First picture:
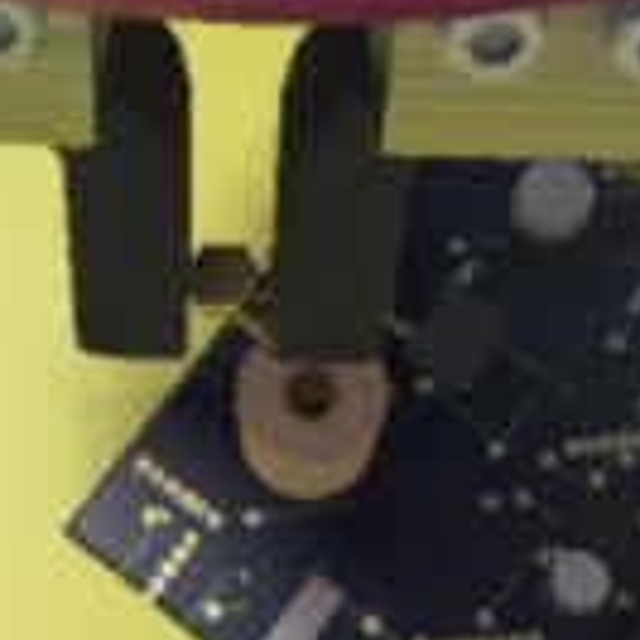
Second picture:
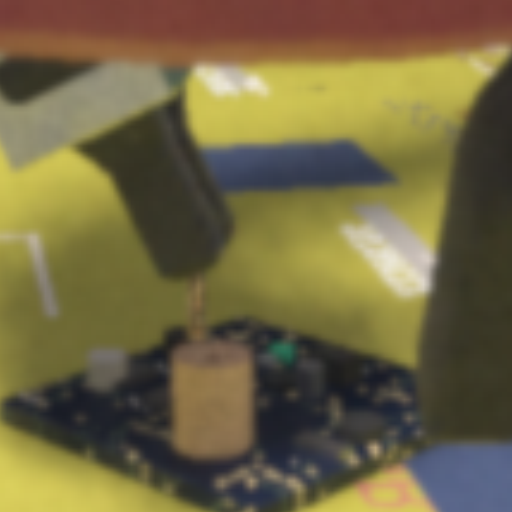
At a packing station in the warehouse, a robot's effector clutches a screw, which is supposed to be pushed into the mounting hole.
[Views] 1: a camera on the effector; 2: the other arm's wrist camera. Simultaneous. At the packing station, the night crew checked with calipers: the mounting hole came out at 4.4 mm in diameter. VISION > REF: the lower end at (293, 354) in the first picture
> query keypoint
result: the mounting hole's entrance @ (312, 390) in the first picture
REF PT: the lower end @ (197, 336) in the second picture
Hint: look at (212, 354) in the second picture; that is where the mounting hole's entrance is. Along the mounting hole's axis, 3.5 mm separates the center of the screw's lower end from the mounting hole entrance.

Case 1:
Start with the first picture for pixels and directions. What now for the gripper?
Tilt the screw's upper end 13.8° to the right, pivoting on its lower end. Shift the screw 1.5 mm to the right and 2.1 mm toward the bottom of the picture. Then push it straight in.
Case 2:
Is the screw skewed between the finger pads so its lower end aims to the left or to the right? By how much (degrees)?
16.1° right
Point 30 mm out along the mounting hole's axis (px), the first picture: (326, 267)
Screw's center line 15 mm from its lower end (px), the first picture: (245, 302)
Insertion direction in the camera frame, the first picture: [0.04, 0.33, 0.94]
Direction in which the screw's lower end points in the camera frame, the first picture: [0.28, 0.29, 0.91]
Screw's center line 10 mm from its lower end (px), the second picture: (196, 280)
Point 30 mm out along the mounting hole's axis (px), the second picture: (211, 164)
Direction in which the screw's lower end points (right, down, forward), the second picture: [0.03, 0.83, 0.55]
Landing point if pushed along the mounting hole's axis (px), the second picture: (197, 357)
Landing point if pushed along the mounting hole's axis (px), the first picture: (292, 365)
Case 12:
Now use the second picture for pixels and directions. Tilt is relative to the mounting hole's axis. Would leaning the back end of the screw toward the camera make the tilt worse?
Yes
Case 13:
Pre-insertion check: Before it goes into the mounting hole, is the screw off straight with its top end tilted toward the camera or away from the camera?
Its top end is tilted 13.9° toward the camera.
